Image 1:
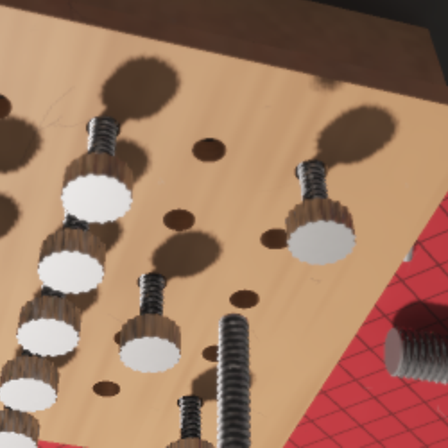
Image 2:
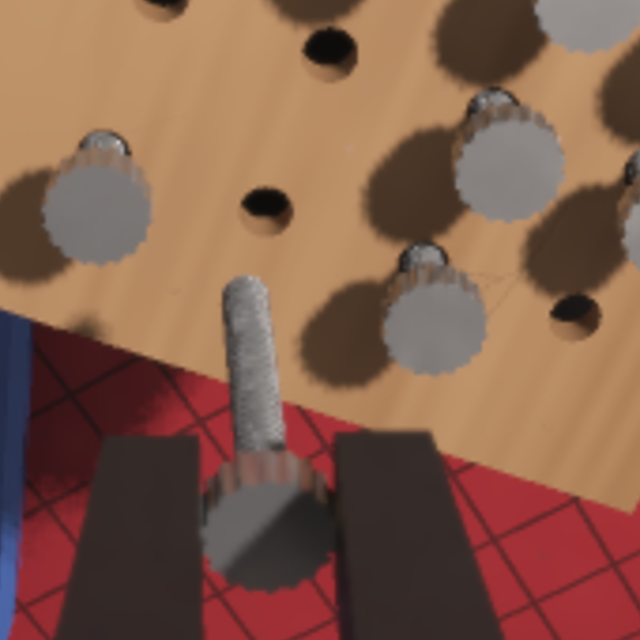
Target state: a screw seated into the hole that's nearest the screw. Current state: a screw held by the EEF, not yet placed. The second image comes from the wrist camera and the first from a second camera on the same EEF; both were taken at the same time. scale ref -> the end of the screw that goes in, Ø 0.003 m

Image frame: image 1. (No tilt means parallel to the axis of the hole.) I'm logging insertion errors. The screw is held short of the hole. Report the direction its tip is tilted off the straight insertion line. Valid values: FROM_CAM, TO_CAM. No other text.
FROM_CAM

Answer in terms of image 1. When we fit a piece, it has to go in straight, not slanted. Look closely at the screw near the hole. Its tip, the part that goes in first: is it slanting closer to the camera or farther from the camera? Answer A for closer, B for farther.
B

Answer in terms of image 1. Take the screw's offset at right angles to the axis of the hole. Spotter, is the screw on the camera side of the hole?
No

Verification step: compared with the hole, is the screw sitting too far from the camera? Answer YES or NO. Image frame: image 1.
YES

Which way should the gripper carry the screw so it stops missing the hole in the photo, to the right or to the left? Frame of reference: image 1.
It should carry it to the left.

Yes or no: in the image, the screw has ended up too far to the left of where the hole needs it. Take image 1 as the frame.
No

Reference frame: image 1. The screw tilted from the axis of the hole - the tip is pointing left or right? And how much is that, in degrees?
right, 2°

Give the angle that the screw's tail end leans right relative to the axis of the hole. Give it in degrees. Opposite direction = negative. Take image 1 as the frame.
-2
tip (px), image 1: [233, 321]
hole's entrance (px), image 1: [209, 150]
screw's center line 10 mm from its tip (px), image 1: [234, 420]
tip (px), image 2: [244, 295]
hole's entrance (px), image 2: [266, 212]
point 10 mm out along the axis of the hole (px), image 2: [269, 274]
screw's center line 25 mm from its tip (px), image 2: [268, 529]
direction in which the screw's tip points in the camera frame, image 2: [-0.04, -0.60, 0.80]
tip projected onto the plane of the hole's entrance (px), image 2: [241, 169]
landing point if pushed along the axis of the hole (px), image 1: [226, 169]
